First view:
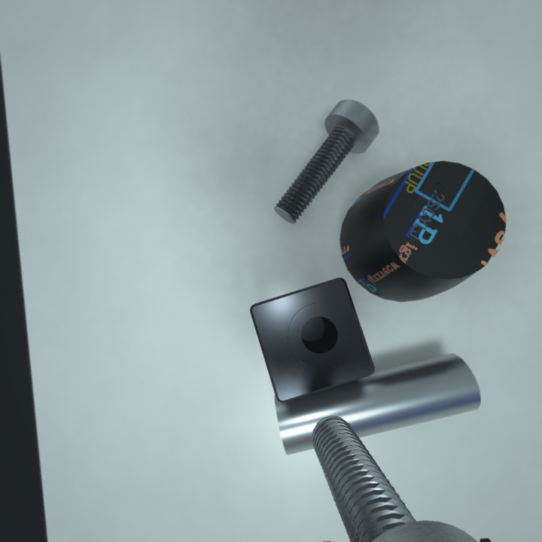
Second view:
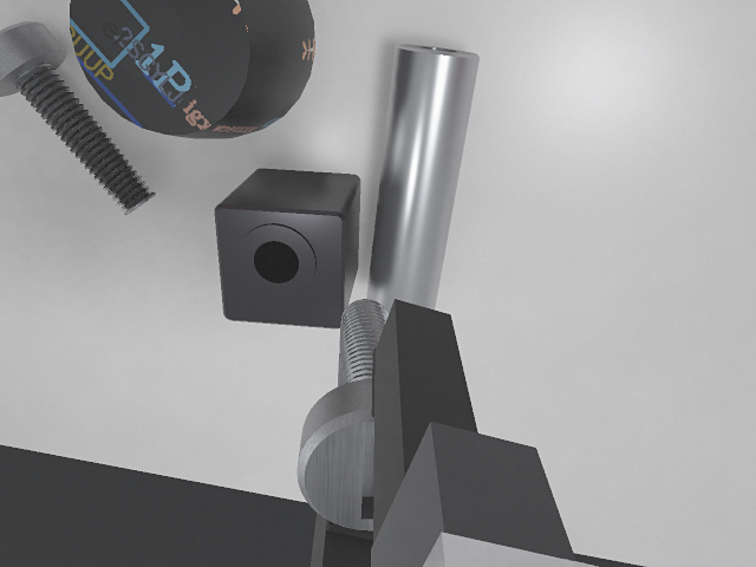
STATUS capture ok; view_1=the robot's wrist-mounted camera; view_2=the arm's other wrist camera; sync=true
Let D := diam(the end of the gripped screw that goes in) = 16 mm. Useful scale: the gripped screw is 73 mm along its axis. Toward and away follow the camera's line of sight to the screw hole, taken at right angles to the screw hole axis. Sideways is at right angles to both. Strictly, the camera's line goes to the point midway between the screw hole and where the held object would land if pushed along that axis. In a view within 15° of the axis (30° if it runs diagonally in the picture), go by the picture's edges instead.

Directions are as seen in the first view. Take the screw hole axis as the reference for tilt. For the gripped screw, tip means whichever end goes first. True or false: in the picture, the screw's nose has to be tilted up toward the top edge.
False

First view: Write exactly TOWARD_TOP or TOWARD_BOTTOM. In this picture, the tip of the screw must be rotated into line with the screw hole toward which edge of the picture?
TOWARD_BOTTOM

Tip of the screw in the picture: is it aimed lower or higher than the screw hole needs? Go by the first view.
higher

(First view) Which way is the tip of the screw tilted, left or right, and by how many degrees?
Left, 6.2 degrees

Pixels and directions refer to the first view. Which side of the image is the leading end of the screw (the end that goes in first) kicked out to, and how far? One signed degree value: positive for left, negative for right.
6.2°

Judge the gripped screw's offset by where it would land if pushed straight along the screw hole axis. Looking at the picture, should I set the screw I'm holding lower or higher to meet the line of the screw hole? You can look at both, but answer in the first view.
higher

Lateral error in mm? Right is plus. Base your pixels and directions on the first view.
2 mm

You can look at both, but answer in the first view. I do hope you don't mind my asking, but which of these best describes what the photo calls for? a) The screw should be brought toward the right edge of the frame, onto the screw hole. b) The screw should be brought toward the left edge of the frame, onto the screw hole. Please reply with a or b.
b
